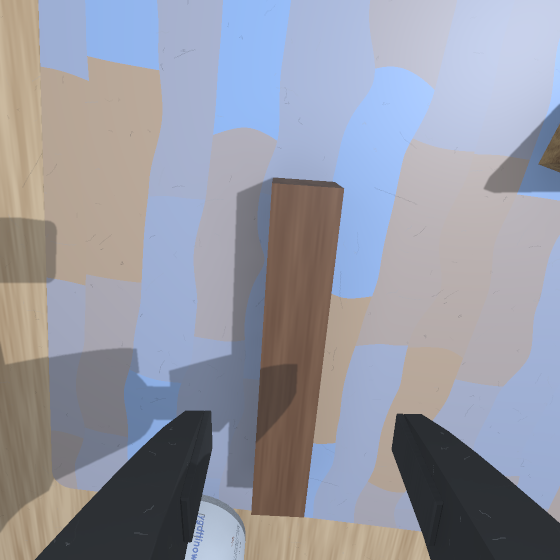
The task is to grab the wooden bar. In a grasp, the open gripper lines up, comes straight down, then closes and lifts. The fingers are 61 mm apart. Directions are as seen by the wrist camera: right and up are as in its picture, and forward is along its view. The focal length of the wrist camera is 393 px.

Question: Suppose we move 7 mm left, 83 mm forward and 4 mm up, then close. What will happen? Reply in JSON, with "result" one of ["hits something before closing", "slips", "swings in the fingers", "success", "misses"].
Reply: {"result": "success"}
